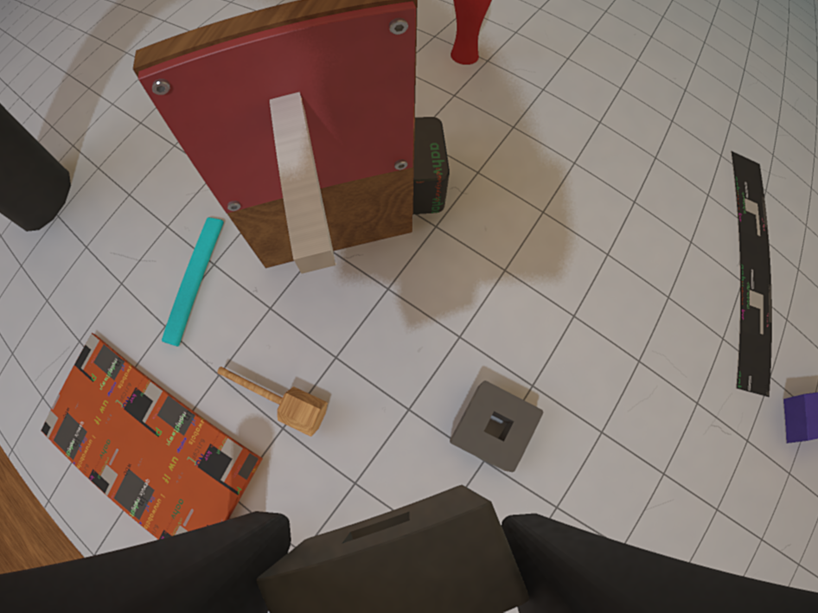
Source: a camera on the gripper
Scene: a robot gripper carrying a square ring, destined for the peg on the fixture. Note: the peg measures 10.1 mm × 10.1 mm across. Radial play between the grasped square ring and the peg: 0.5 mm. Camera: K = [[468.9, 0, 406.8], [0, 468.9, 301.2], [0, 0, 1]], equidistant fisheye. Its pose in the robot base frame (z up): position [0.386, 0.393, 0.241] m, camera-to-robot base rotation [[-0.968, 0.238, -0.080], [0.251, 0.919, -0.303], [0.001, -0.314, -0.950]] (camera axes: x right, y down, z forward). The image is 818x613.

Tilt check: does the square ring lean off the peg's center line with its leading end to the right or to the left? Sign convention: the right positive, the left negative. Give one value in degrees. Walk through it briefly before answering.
Leading end at (377, 526)
10 mm back along its center line: (399, 579)
If it were straight, that would be at (393, 581)
The difference has a component of 6.5 px to the right
At about 6.01 px/mm, that's 6.5 / 6.01 = 1.1 mm
Its back end leans asin(1.1 / 10) = 6° that way, so its leading end points to the left
Final answer: -6
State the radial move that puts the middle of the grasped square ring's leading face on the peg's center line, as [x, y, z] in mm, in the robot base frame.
[3.6, 0.0, -35.7]
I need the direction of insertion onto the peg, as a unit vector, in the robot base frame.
[0.00, -1.00, 0.00]
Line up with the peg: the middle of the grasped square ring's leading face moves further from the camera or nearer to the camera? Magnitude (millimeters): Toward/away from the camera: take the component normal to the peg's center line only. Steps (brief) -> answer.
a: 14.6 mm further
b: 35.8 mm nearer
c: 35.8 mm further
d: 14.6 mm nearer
Leading end at (377, 526), peg at (315, 262)
Gap along the axis ≈ 65.0 mm
Pushed straight on, it lands at (302, 189)
Its miss has a component of 73.1 px nearer to the camera
Scale that way ≈ 2.04 px/mm
Offset = 73.1 / 2.04 = 35.8 mm
Final answer: c
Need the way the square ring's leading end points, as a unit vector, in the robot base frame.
[0.11, -0.99, 0.00]
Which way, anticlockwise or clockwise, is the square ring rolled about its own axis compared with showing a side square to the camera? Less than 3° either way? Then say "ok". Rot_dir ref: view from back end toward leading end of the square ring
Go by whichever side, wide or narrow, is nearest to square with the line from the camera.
anticlockwise
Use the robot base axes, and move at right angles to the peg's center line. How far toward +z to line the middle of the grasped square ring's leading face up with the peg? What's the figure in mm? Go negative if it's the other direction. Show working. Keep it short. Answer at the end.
Move to the right ≈ -0.1 mm, along [-1.00, 0.00, -0.10]
Move further from the camera ≈ 35.8 mm, along [0.10, 0.00, -1.00]
z: -0.1 × -0.1 + 35.8 × -1.0 = -35.8 mm
Final answer: -35.8
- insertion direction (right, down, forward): [-0.25, -0.92, 0.30]
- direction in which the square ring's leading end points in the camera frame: [-0.35, -0.89, 0.29]
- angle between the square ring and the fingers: 73°
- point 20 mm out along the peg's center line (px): (330, 332)
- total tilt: 6°
